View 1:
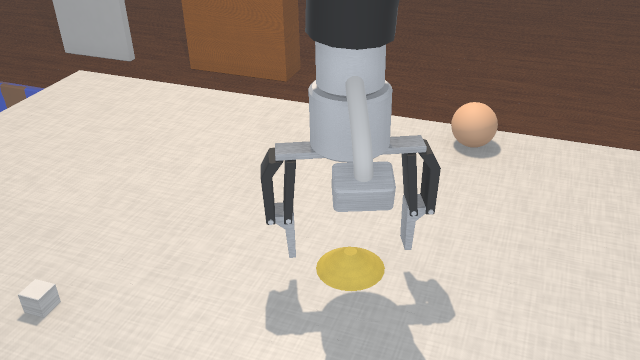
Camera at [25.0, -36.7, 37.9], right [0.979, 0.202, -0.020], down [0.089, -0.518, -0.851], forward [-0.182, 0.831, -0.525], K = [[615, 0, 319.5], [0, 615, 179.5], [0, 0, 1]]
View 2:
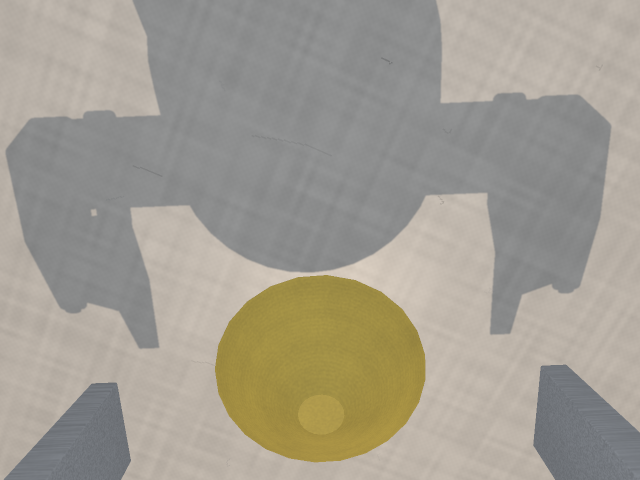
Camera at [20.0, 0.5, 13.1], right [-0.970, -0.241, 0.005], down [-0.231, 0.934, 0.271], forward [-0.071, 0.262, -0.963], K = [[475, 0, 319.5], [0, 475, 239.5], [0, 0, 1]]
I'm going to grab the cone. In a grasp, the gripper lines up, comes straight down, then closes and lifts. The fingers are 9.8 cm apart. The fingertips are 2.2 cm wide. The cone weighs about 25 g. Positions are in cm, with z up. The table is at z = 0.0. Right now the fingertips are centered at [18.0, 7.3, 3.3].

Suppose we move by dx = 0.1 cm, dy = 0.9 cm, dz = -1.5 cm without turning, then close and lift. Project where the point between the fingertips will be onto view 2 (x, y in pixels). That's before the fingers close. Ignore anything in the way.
[316, 406]

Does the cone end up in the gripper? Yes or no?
No

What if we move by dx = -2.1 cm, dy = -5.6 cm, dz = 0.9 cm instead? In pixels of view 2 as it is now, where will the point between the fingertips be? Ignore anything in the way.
[509, 222]
